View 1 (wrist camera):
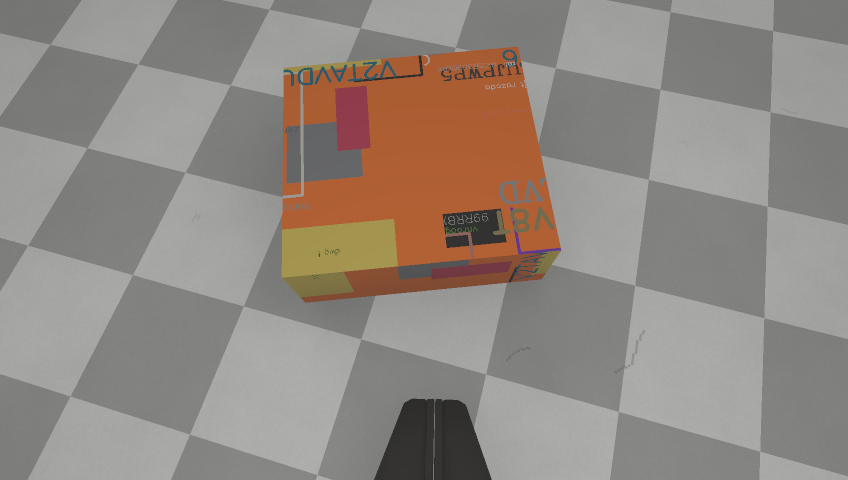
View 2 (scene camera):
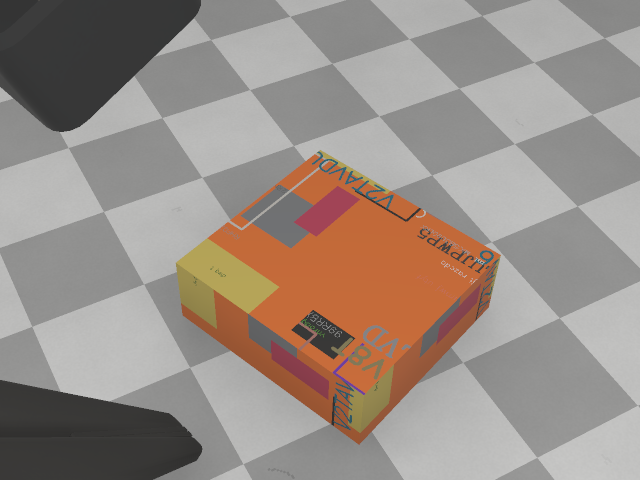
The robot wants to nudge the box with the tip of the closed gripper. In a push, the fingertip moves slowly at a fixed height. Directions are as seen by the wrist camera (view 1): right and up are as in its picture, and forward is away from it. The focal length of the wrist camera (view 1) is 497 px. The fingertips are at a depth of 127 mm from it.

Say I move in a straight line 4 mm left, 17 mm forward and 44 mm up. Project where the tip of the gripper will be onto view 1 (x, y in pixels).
(419, 233)

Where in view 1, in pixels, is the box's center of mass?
(412, 173)

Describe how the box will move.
It slides along with almost no turn.

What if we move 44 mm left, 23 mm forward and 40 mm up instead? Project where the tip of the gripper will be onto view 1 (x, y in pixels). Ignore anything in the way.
(288, 245)

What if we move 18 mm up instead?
(434, 335)

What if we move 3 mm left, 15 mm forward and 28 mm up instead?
(421, 287)
